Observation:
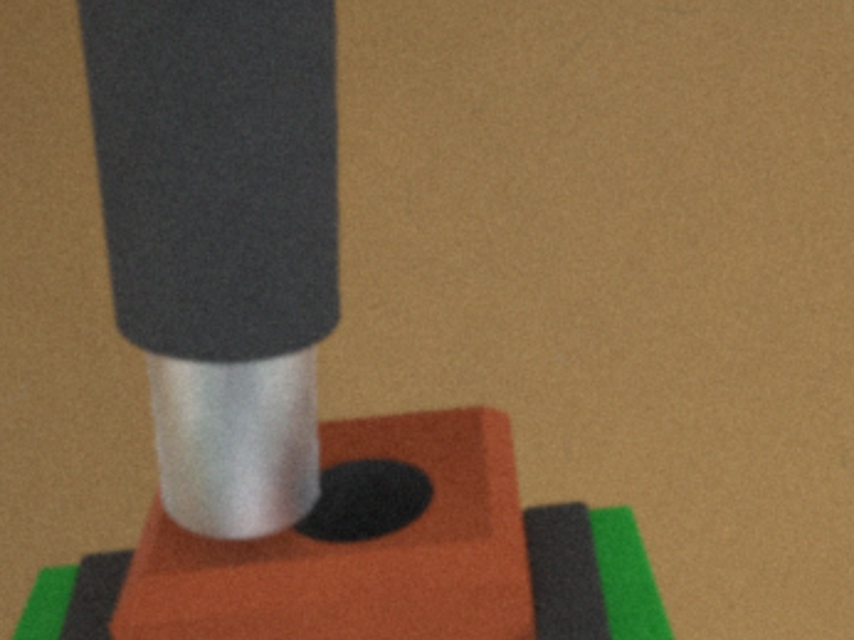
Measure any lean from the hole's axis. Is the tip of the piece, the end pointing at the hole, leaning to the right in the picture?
No
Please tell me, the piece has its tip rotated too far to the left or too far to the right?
Too far to the left.
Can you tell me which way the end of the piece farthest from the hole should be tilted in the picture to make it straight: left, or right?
Left
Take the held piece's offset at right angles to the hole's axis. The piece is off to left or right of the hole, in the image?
Left
